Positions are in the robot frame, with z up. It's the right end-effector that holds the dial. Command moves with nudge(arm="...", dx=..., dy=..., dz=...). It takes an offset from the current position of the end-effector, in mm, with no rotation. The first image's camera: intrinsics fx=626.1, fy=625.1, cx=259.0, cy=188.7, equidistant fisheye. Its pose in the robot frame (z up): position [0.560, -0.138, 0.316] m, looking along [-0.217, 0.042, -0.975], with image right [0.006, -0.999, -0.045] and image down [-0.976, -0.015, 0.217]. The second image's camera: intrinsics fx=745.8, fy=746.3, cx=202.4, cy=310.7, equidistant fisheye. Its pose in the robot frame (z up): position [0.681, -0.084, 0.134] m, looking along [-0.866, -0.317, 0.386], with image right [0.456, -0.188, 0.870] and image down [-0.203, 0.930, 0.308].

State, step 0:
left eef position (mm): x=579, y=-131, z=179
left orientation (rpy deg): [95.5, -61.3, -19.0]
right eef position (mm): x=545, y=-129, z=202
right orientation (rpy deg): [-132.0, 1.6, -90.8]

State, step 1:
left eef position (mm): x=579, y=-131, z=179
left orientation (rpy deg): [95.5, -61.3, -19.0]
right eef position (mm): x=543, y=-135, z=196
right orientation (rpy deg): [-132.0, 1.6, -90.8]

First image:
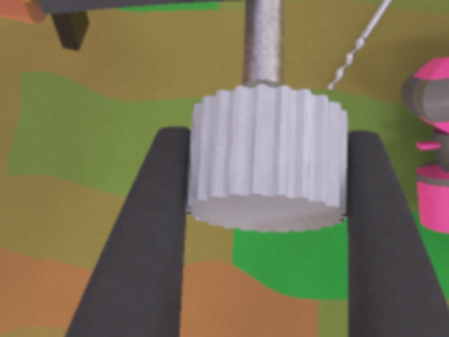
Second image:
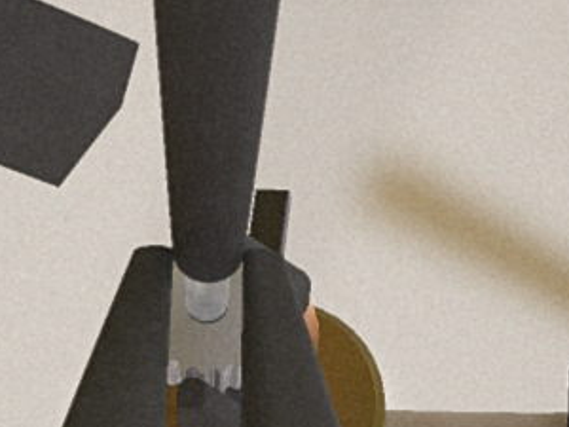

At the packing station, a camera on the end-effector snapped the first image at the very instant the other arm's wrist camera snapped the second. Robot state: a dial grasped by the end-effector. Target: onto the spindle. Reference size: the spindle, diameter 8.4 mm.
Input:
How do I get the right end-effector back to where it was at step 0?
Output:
nudge(arm="right", dx=2, dy=6, dz=6)
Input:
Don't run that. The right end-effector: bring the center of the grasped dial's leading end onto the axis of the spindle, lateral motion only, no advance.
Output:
nudge(arm="right", dx=0, dy=2, dz=0)
